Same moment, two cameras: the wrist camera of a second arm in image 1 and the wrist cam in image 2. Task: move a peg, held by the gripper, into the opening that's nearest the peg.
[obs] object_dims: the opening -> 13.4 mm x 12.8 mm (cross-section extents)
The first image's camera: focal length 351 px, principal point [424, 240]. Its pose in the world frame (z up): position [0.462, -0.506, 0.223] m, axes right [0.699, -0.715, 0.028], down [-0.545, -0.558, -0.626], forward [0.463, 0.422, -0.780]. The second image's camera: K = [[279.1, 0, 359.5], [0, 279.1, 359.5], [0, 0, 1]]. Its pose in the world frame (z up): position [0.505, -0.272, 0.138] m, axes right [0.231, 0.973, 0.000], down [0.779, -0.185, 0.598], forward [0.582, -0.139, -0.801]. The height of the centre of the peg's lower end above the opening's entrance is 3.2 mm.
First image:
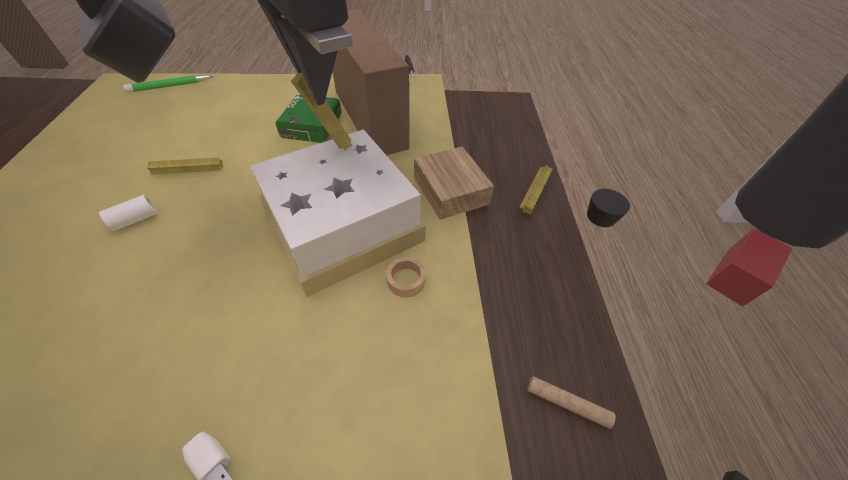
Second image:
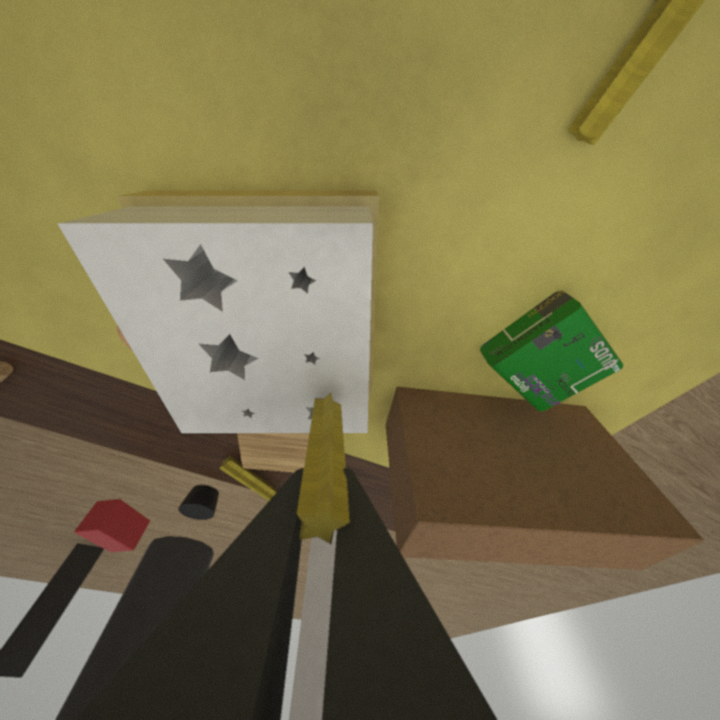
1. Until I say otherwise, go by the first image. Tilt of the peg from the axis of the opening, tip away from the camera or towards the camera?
away

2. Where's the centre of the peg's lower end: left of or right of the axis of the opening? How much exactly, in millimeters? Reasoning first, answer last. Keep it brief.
Tip at [346, 145], opening at [360, 148]
Gap along the axis ≈ 3.2 mm
Pushed straight in, it lands at [347, 149]
Its miss has a component of 13.0 px left
Scale that way ≈ 1.29 px/mm
Offset = 13.0 / 1.29 = 10.1 mm
Answer: left, 10.1 mm

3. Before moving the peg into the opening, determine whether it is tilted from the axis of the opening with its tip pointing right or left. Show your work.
Tip at [346, 145]
50 mm back along its center line: [309, 91]
If it were straight, that would be at [336, 83]
The difference has a component of 28.0 px left
At about 1.54 px/mm, that's 28.0 / 1.54 = 18.2 mm
Its tail end leans asin(18.2 / 50) = 21° that way, so its tip points right
Answer: right

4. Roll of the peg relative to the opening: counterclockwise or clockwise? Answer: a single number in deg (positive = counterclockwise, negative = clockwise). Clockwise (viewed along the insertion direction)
0

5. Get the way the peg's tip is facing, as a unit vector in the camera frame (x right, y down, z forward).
[0.32, 0.50, 0.80]

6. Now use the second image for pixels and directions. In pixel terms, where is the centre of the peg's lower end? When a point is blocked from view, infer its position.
[326, 404]

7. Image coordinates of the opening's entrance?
[318, 413]

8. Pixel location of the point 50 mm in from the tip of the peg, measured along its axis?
[323, 487]

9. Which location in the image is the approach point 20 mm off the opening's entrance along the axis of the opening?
[312, 451]

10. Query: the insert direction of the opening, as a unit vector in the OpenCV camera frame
[0.00, -0.60, 0.80]

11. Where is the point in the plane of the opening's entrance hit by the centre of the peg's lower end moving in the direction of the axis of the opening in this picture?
[327, 399]
